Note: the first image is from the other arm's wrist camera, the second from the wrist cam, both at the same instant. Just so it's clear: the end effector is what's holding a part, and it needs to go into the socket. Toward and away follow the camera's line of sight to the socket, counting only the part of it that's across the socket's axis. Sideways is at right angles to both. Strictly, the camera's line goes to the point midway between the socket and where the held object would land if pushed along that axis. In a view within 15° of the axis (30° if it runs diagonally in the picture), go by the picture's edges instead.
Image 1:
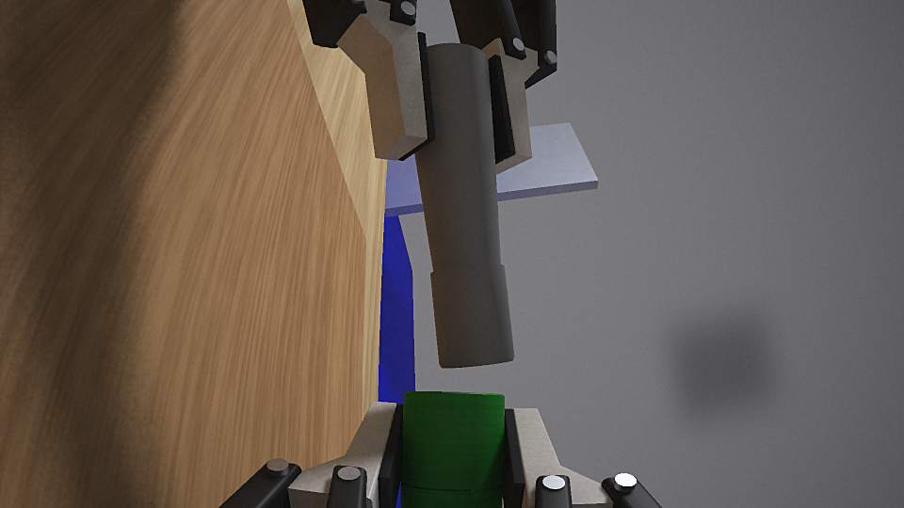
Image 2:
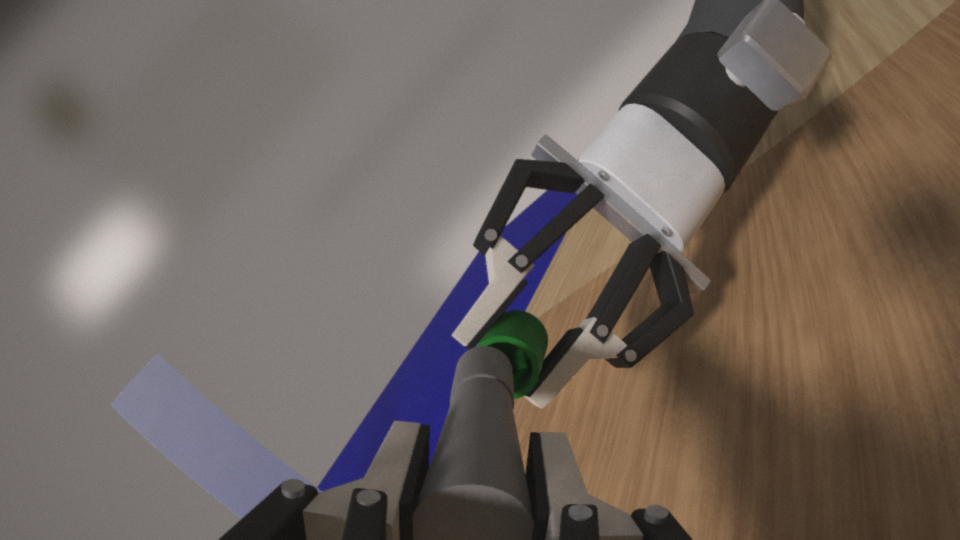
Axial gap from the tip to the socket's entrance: 0.8 cm
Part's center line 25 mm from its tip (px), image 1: (467, 269)
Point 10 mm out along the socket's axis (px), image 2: (498, 381)

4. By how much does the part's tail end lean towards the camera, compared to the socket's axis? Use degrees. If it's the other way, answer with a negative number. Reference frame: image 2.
6.0

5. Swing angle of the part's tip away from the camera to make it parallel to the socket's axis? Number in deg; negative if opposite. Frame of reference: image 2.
-6.0
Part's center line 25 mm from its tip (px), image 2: (481, 403)
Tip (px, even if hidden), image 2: (484, 371)
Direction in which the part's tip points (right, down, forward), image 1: [0.10, 0.98, -0.17]
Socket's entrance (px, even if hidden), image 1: (454, 393)
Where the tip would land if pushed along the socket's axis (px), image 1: (476, 394)
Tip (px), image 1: (477, 364)
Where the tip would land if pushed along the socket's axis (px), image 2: (489, 362)
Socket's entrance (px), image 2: (504, 369)

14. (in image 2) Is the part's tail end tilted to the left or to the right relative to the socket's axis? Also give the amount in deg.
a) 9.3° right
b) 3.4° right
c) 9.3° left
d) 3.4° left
a

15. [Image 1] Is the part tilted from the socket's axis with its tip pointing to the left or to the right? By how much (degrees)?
Right, 7.1°

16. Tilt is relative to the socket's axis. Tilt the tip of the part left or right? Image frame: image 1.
Left
